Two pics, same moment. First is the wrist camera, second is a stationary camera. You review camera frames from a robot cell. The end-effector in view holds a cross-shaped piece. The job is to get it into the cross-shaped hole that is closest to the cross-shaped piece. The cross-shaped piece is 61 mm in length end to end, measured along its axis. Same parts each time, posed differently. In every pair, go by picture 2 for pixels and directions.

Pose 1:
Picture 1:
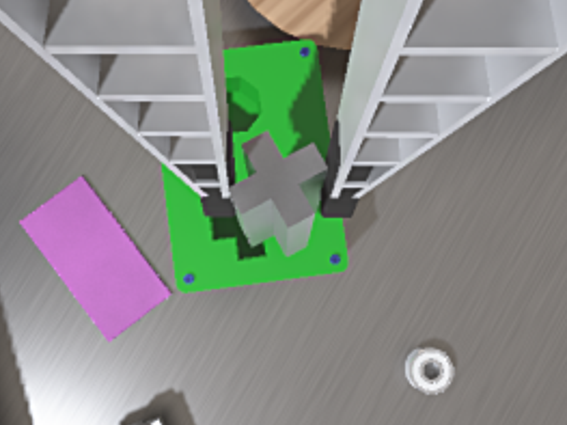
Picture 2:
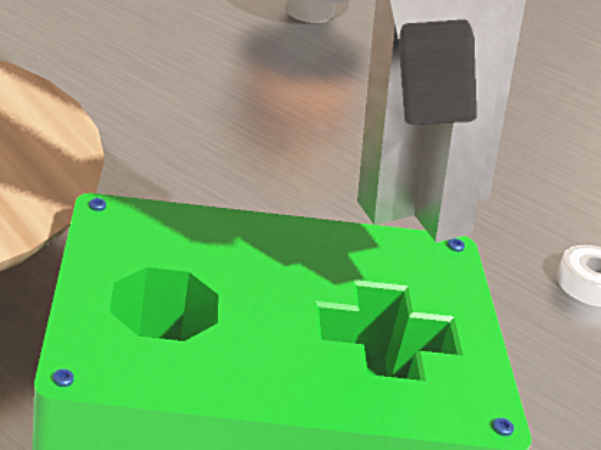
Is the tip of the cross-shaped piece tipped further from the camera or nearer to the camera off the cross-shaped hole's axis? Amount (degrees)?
further, 5.4 deg

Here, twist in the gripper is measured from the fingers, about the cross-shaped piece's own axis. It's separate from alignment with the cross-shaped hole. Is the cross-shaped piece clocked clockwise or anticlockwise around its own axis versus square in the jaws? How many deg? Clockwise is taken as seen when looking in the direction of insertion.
anticlockwise, 28.6 deg
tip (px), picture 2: [423, 199]

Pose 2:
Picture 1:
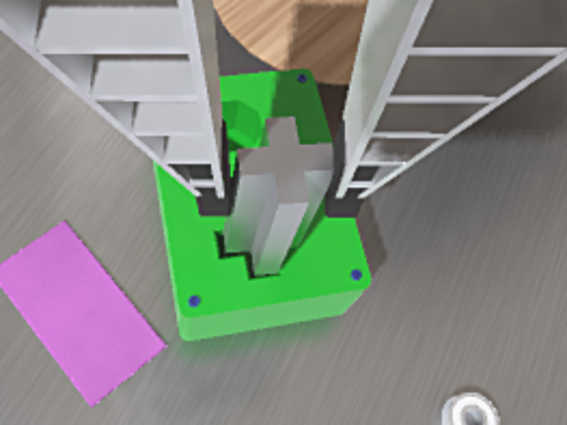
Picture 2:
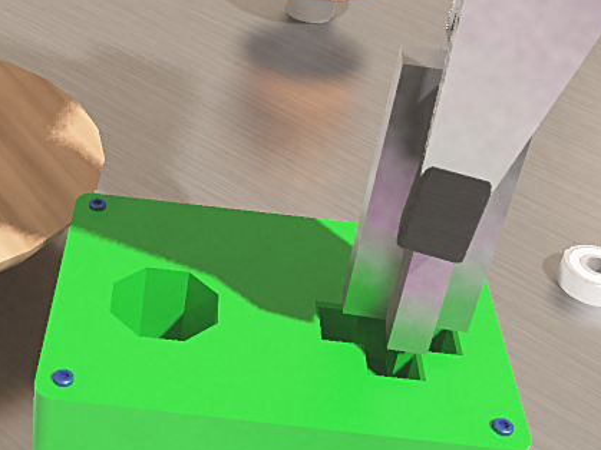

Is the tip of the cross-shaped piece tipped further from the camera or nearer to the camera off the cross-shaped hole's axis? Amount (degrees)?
0.0 deg

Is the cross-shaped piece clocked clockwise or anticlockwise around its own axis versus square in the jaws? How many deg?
anticlockwise, 7.8 deg
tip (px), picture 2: [404, 310]
